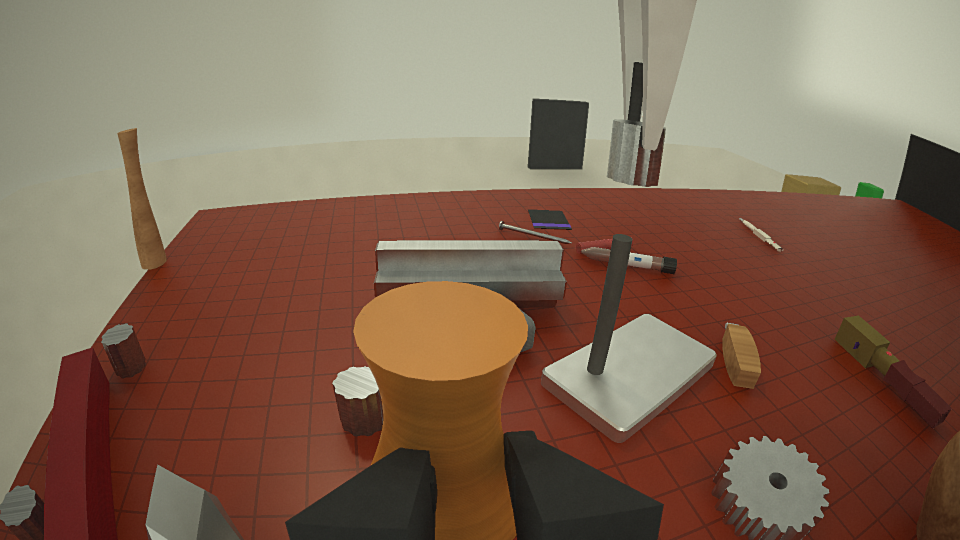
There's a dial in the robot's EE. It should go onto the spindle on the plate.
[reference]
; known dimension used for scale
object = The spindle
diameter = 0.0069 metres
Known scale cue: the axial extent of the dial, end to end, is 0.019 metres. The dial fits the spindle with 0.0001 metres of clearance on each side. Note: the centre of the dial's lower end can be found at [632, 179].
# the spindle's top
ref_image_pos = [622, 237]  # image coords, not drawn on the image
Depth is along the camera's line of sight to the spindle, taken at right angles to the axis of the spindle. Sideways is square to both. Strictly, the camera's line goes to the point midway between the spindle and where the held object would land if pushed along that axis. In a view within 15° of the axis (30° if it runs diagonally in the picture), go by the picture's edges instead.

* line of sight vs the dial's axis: 78 deg
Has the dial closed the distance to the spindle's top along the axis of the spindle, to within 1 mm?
no
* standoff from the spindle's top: 2.1 cm
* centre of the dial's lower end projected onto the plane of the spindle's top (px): [622, 237]
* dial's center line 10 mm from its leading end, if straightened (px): [636, 150]
